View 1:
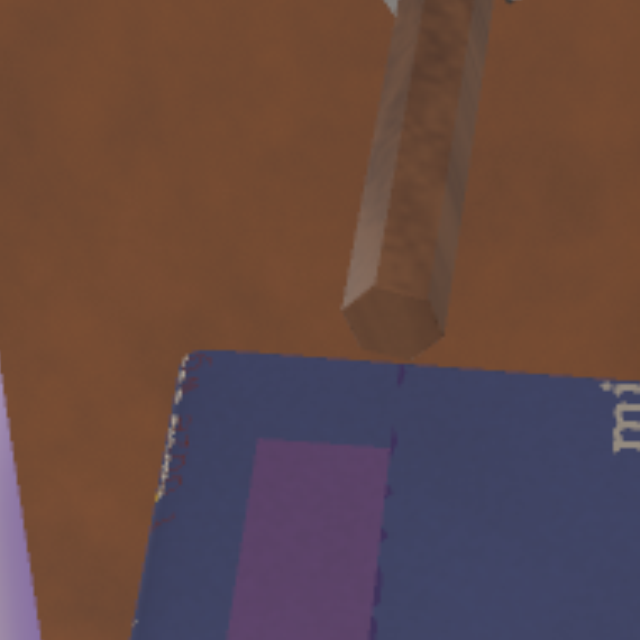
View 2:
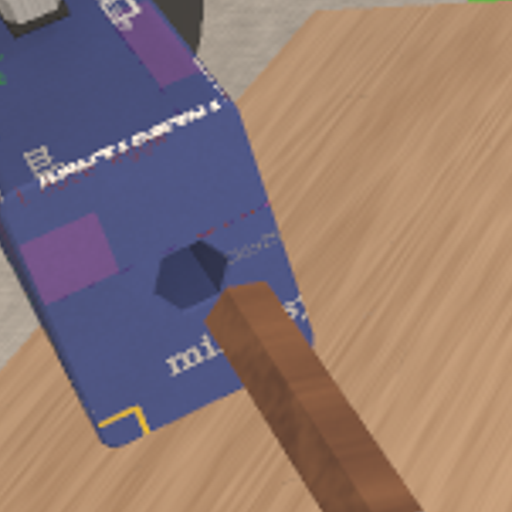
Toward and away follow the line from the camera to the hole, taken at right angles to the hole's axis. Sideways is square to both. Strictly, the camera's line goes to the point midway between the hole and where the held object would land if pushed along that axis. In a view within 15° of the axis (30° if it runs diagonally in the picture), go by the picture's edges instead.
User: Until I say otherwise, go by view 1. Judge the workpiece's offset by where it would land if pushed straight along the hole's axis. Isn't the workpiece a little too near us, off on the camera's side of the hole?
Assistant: No
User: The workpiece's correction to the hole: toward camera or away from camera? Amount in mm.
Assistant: Toward camera, 1.5 mm.
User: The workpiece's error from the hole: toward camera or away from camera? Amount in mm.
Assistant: Away from camera, 1.5 mm.
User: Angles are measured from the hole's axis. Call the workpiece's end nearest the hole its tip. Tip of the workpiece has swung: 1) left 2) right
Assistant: 1
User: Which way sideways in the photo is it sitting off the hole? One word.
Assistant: left
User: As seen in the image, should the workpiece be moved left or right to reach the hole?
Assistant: Right
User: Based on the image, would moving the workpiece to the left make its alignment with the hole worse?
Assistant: Yes
